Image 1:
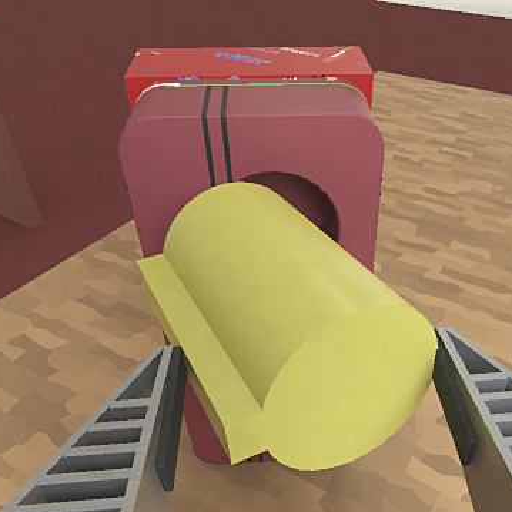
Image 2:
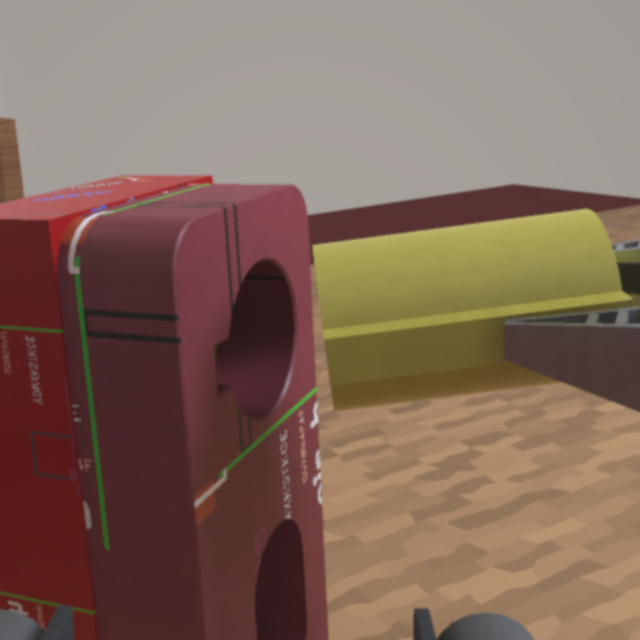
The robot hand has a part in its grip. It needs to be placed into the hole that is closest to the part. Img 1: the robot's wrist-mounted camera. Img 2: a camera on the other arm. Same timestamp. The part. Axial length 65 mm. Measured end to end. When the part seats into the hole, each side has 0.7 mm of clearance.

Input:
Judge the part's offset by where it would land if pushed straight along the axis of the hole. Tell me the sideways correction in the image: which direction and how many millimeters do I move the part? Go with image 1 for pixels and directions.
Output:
Right, 12.0 mm

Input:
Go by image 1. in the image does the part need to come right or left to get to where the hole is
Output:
right

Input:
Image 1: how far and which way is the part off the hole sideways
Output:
12.0 mm left

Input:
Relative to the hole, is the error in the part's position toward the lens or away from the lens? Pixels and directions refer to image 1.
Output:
Toward the lens

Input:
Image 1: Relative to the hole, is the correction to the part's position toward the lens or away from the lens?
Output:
Away from the lens

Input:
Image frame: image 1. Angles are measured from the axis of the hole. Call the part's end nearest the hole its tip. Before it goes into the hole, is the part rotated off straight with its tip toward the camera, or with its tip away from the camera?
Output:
It's rotated with its tip away from the camera.

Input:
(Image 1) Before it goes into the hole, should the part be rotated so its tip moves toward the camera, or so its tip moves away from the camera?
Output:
It should be rotated so its tip moves toward the camera.

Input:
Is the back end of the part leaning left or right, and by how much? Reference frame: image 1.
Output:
Right, 22°

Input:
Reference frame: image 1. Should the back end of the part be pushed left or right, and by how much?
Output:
Left, 22°

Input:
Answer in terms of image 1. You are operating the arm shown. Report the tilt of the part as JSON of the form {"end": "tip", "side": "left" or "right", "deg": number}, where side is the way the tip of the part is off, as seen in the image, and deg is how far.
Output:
{"end": "tip", "side": "left", "deg": 22}
